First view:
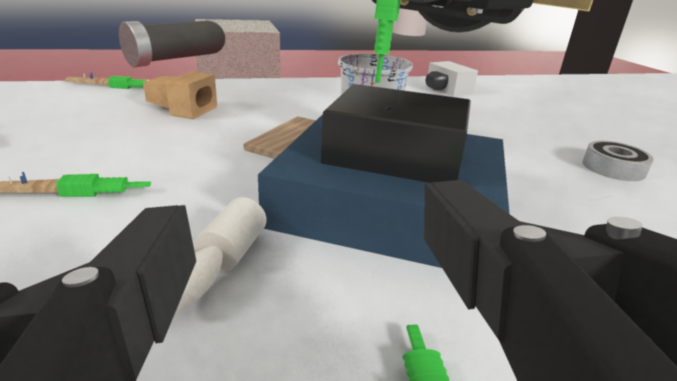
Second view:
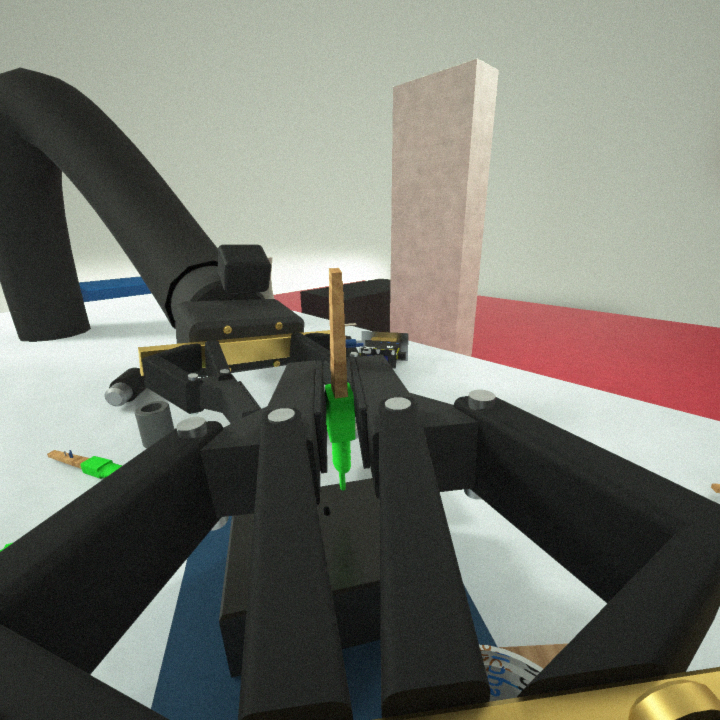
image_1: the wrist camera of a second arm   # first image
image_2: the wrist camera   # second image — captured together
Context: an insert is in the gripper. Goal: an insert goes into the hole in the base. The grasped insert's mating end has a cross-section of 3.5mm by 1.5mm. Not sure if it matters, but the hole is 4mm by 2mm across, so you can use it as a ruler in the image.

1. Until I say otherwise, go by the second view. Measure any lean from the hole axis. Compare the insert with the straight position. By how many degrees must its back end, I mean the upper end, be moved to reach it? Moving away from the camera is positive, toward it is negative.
+7.6°
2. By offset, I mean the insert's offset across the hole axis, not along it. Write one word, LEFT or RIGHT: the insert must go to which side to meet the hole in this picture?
LEFT
